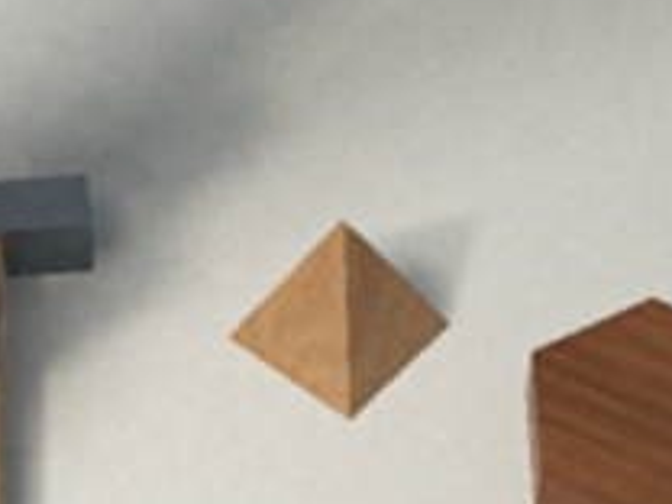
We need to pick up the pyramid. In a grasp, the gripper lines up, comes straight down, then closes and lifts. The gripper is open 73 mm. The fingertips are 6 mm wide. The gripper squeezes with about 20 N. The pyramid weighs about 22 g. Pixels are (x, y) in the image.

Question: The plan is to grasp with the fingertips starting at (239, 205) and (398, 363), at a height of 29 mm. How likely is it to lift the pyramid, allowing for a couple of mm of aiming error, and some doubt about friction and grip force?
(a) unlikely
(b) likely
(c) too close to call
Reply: c
